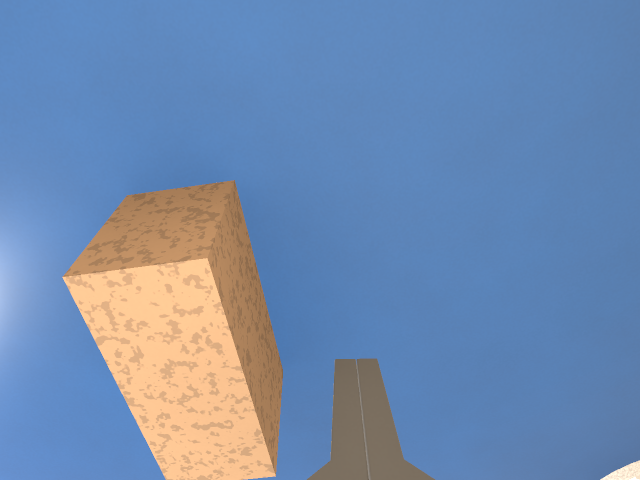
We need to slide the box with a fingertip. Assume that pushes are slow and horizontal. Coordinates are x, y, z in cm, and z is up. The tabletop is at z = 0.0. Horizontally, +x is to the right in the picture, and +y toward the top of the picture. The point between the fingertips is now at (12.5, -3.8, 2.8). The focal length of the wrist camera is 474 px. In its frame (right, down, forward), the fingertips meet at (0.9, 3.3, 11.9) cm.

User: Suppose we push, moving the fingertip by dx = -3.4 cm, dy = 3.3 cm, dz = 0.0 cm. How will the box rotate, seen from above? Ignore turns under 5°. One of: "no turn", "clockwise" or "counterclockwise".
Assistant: counterclockwise

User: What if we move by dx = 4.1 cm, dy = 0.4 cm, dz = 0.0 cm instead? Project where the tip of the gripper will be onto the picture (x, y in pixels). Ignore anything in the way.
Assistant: (520, 360)
